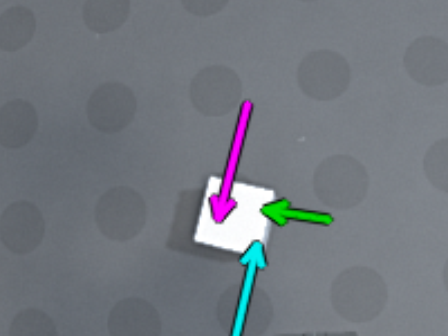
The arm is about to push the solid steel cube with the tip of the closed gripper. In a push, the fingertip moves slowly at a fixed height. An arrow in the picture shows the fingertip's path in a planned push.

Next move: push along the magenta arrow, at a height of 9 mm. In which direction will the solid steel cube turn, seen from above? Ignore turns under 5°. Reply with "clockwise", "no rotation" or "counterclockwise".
counterclockwise
